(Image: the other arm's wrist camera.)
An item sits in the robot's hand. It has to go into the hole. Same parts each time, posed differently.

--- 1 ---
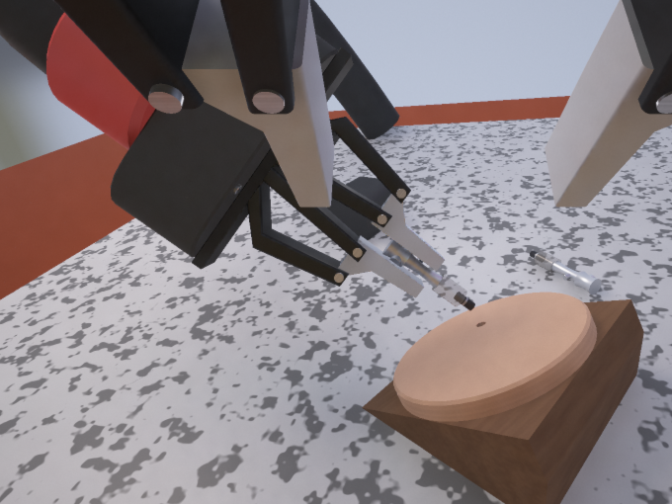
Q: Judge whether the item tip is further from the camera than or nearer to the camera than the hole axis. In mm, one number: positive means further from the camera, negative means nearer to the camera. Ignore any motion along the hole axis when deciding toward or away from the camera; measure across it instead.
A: 2.5
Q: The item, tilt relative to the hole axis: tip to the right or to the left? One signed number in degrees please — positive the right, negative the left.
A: 29
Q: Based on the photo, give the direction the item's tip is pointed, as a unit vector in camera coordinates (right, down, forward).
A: [0.80, 0.59, 0.09]
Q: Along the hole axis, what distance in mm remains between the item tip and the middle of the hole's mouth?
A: 9.0 mm

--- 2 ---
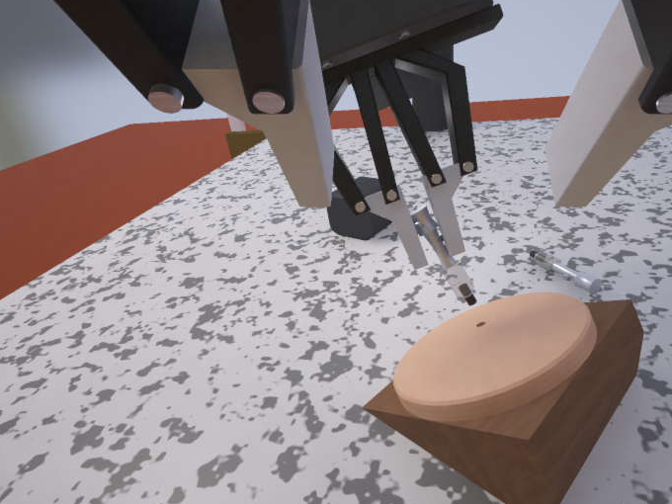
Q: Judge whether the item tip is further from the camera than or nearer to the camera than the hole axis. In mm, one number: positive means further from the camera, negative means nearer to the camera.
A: -5.7
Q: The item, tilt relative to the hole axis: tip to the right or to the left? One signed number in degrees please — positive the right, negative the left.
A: 7
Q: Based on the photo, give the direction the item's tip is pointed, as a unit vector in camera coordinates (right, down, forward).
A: [0.52, 0.84, 0.13]
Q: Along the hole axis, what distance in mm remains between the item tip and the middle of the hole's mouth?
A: 13.6 mm

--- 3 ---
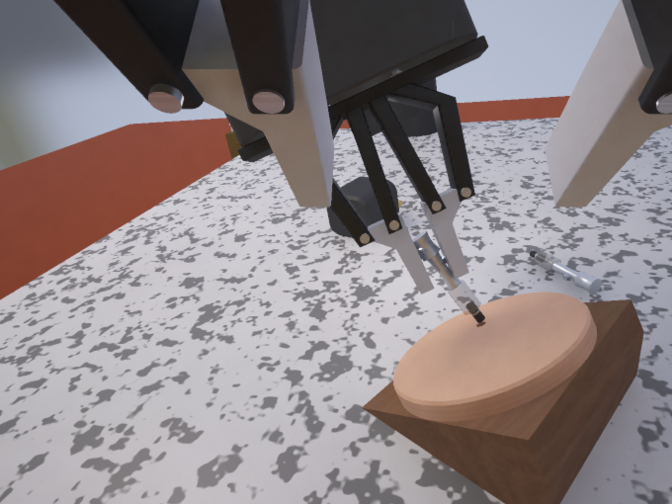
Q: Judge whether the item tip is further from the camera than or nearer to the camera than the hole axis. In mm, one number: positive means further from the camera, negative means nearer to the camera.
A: 0.3
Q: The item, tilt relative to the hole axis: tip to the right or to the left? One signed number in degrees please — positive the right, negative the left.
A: 13
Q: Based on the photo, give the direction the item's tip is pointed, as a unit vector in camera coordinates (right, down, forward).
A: [0.61, 0.79, 0.11]
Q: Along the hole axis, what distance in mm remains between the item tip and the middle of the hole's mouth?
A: 1.8 mm

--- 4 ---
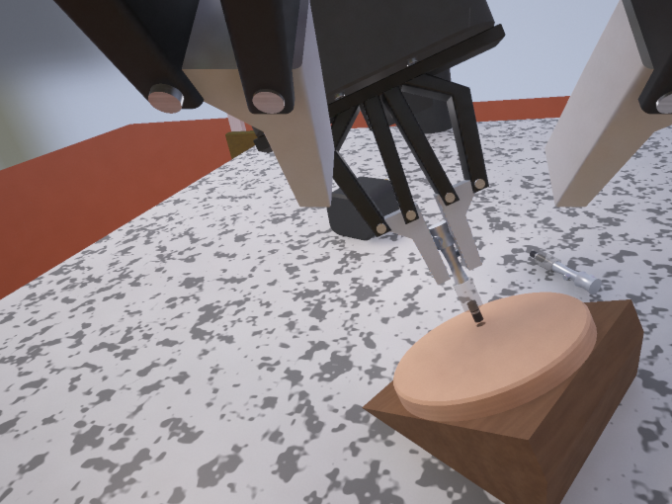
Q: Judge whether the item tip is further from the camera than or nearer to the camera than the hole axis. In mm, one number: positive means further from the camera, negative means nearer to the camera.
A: 0.0
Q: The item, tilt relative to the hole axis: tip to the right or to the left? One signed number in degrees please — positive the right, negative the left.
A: 0
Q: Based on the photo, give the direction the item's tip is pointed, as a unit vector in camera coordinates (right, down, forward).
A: [0.41, 0.90, 0.13]
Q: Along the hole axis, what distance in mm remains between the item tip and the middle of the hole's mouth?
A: 2.1 mm

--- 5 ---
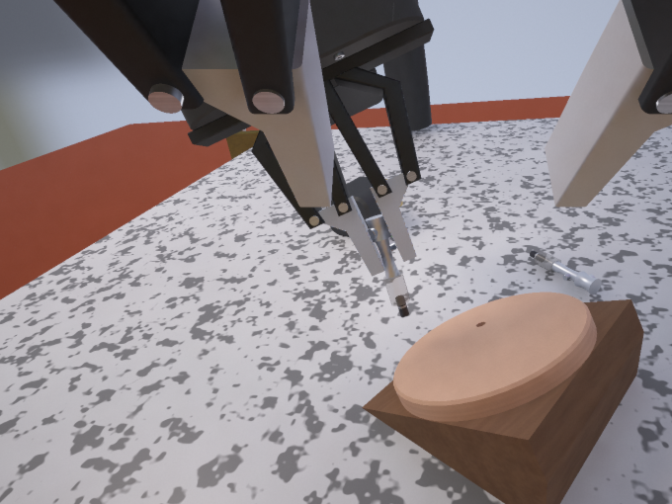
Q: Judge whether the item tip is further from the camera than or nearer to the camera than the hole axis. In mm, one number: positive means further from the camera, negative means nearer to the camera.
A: 6.0
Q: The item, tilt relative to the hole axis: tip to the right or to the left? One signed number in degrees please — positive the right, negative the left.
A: -8
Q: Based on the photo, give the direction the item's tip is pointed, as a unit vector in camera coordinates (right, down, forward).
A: [0.29, 0.94, 0.19]
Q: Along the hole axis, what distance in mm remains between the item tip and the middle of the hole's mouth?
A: 18.5 mm

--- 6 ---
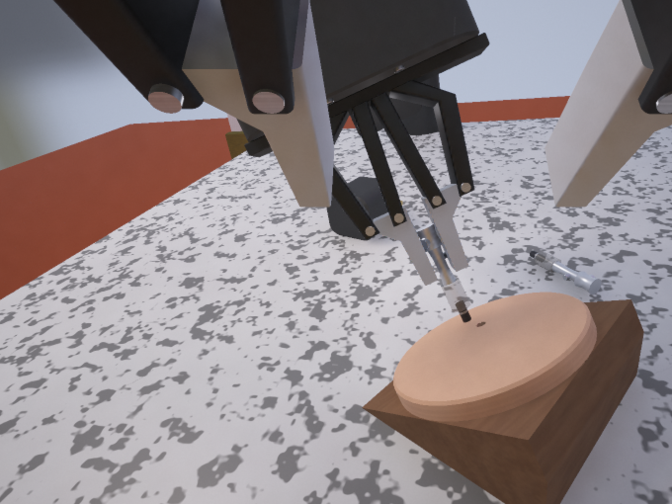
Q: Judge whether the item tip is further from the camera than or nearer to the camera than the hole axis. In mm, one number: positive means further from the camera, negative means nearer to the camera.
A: 4.9
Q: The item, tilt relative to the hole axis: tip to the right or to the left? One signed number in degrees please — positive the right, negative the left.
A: 1
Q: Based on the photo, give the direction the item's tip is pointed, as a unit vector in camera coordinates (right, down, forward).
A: [0.43, 0.90, 0.11]
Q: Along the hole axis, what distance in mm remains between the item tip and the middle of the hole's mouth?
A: 2.7 mm

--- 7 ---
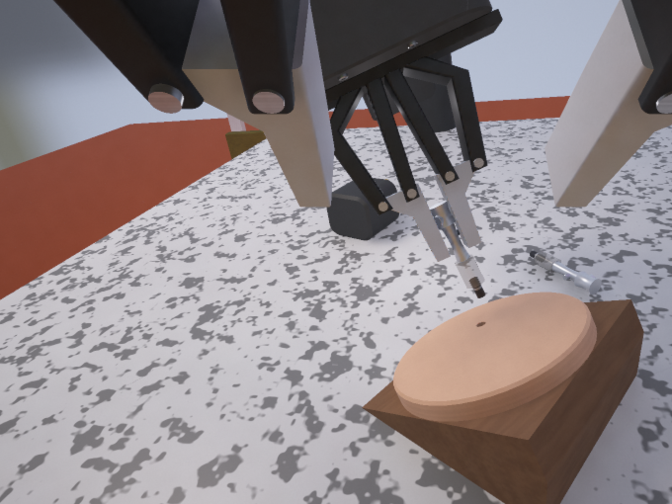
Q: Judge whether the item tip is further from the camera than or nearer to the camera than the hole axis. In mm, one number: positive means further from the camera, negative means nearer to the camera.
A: 9.3
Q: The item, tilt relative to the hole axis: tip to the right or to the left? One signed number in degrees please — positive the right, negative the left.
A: 2
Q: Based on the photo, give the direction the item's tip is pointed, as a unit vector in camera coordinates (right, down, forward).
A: [0.45, 0.88, 0.16]
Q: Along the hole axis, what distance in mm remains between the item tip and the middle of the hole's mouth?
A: 10.3 mm

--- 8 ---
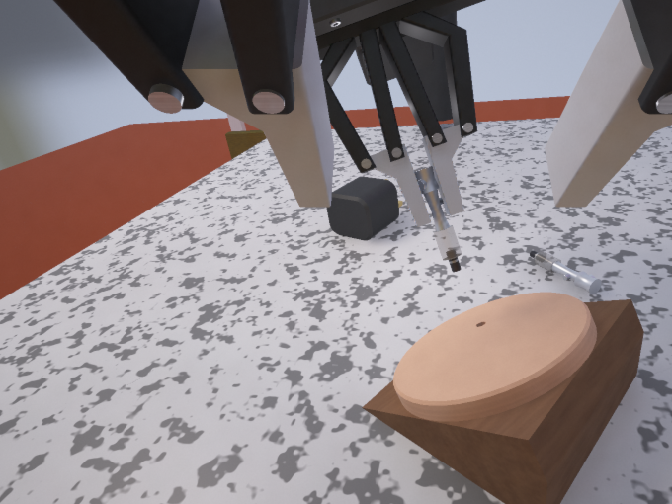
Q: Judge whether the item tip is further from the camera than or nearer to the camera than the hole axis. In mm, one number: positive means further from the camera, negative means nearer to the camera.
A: 2.4
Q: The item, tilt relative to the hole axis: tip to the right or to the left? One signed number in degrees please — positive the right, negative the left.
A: -5
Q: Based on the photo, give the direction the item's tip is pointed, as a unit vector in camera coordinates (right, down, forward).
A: [0.33, 0.94, 0.12]
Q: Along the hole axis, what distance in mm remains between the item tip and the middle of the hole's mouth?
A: 29.9 mm
